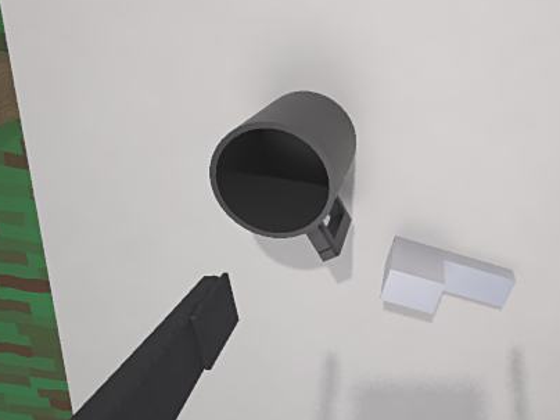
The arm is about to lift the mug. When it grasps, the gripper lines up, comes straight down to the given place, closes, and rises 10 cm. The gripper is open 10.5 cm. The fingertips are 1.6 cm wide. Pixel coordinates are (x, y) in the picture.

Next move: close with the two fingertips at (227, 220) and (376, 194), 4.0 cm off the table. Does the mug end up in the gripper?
Yes.
